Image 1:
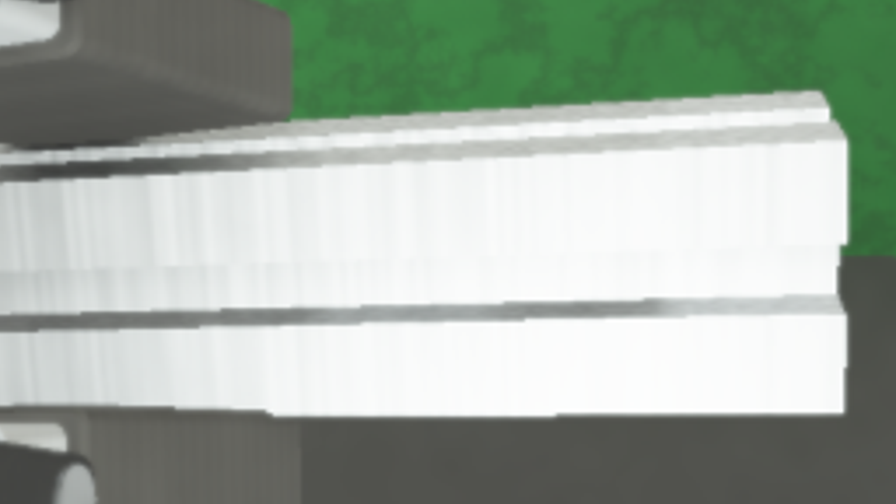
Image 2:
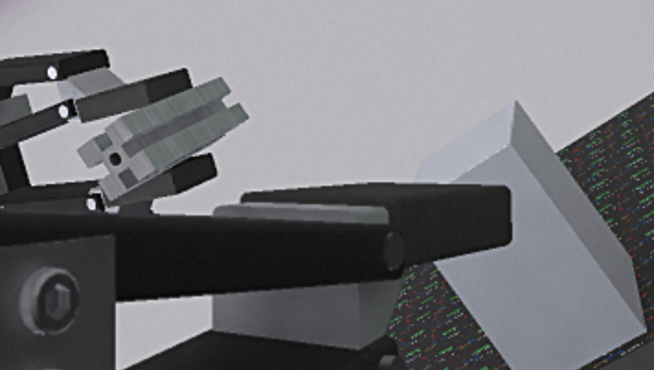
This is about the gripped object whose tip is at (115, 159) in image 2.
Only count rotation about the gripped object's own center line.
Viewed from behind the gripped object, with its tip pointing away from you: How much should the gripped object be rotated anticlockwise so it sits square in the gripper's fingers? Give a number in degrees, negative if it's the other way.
19
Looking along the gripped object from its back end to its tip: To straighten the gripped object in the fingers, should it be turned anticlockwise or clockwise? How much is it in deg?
anticlockwise, 19°
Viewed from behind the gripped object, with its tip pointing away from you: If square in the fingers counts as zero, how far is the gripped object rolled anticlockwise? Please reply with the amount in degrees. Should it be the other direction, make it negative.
-19
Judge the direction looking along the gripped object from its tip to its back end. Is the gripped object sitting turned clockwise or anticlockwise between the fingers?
anticlockwise
